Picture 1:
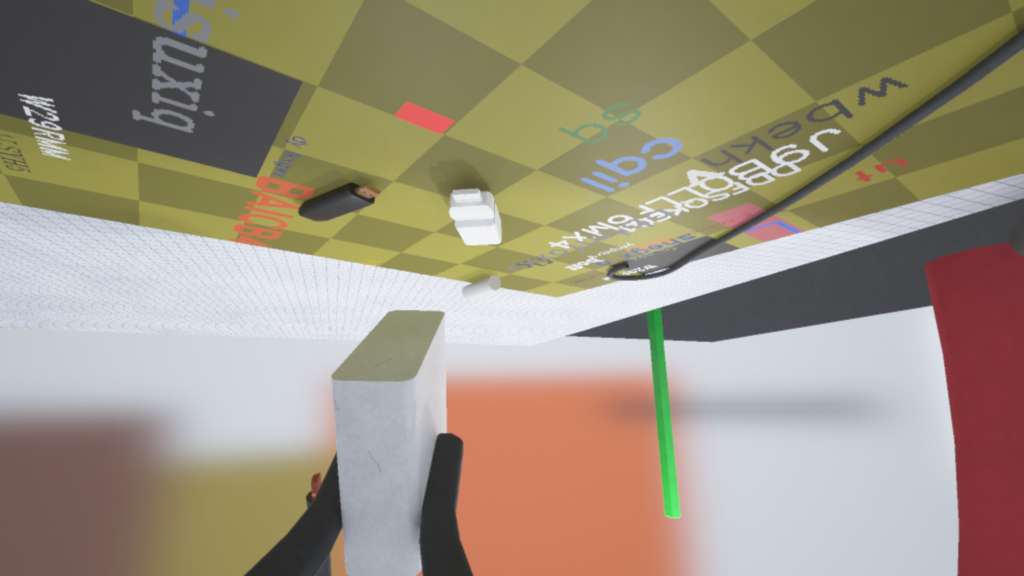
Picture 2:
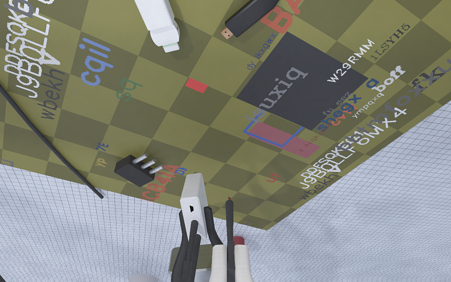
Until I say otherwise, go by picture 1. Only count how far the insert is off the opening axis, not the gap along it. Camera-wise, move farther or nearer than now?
Nearer

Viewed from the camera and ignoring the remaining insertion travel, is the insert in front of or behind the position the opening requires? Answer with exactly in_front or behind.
behind

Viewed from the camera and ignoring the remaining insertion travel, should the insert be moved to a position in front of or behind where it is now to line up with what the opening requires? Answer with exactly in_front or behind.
in_front

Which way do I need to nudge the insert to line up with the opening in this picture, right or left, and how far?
Right, 22.6 mm

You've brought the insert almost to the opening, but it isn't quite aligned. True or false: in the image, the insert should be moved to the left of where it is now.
False

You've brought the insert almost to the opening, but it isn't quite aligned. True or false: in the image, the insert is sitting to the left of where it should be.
True
